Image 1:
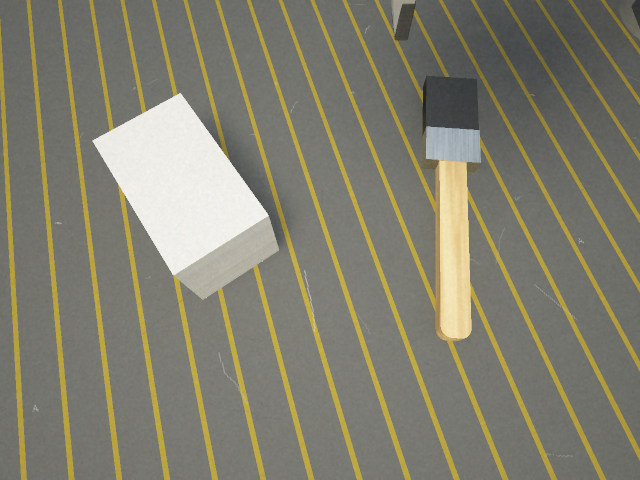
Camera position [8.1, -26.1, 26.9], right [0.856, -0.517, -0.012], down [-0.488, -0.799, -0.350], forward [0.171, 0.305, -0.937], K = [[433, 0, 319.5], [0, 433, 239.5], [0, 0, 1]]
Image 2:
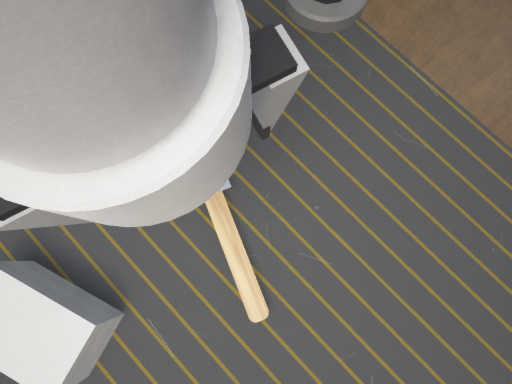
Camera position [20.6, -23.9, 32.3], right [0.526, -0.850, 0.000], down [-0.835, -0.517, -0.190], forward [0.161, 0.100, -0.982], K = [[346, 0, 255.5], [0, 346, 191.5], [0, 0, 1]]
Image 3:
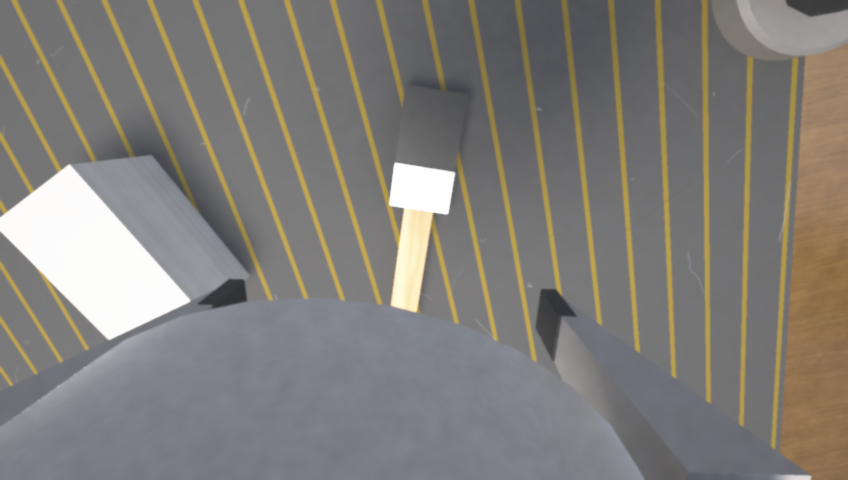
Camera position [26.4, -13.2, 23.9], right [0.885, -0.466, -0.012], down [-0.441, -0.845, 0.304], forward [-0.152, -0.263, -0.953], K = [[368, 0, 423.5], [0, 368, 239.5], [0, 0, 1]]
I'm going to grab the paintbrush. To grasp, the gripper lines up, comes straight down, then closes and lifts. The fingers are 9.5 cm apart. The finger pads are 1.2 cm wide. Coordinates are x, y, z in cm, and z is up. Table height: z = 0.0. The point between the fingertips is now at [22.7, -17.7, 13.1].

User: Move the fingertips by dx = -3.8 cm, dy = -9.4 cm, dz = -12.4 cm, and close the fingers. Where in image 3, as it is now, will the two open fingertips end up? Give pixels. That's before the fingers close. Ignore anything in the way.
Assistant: [360, 346] and [490, 350]

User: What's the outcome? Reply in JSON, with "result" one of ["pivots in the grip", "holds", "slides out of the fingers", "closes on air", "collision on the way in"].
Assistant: {"result": "holds"}
